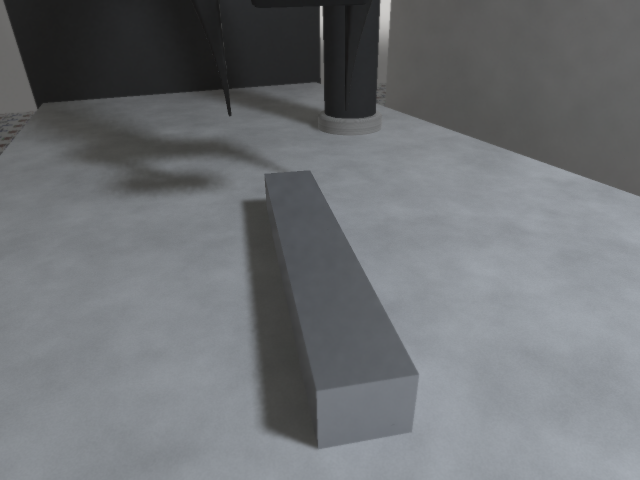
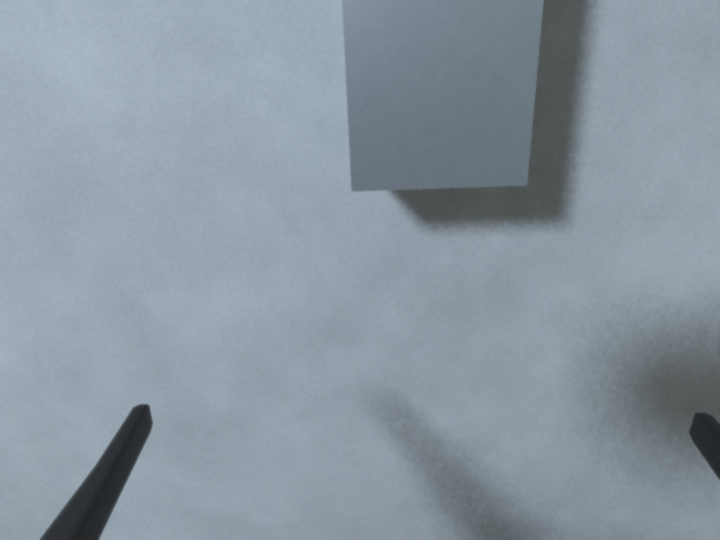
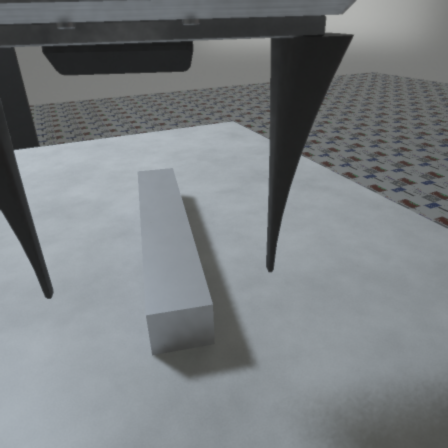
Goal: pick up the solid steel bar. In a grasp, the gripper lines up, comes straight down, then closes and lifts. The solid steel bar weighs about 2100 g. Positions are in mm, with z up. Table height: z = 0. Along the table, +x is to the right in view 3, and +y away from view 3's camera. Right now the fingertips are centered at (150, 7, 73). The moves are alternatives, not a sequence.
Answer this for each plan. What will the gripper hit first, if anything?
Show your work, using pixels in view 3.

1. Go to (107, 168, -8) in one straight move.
Path of the gripper's tip: (164, 281) to (149, 246)
Height above the table: 73 mm to -8 mm
After 168 mm, a finger hits the table at (204, 243).
Answer: The table

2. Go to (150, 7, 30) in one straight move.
Path of the gripper's tip: (164, 281) to (172, 350)
Height above the table: 73 mm to 30 mm
Nothing is in the way.
Answer: Nothing

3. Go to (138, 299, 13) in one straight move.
Path of the gripper's tip: (164, 281) to (192, 172)
Height above the table: 73 mm to 13 mm
After 210 mm, a finger hits the solid steel bar at (138, 190).
Answer: The solid steel bar
